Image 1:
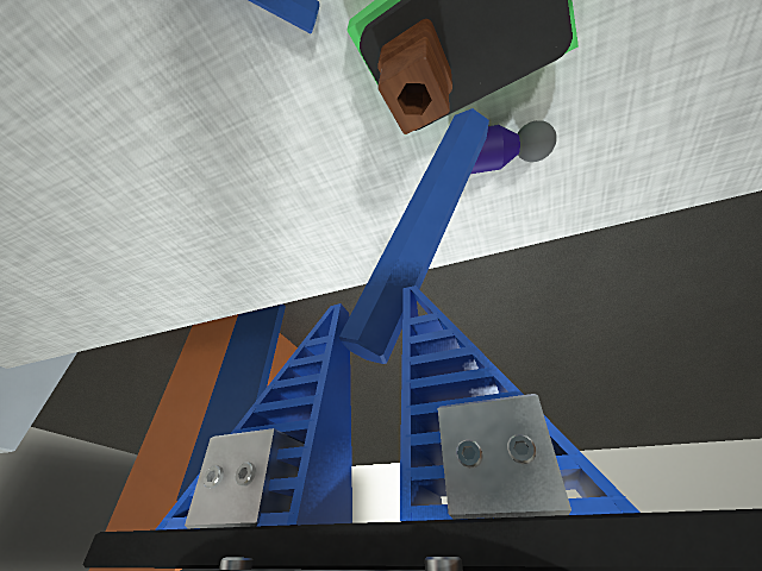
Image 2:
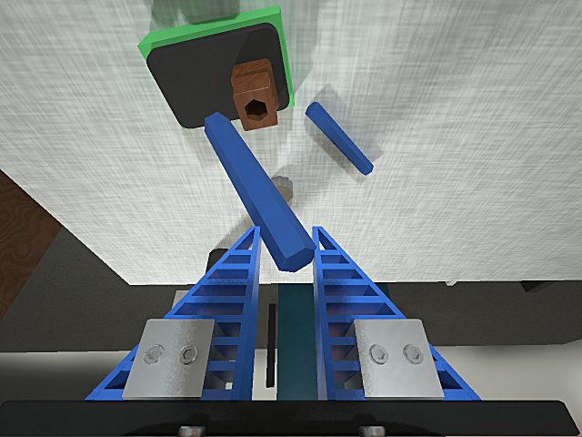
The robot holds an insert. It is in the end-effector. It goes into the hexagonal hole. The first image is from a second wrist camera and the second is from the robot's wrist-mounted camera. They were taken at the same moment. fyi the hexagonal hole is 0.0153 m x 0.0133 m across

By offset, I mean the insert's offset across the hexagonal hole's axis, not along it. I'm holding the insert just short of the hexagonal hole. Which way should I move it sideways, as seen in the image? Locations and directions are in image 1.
Left.
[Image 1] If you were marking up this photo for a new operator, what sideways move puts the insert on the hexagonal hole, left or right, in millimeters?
Left, 23 mm
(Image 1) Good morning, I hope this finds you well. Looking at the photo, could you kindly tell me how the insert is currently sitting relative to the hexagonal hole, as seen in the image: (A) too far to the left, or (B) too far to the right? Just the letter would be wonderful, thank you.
B
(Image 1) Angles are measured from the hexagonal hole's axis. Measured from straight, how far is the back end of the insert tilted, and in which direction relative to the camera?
6.2°, away from the camera
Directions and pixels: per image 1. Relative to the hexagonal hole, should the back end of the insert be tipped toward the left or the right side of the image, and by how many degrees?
Toward the right side, 20.6 degrees
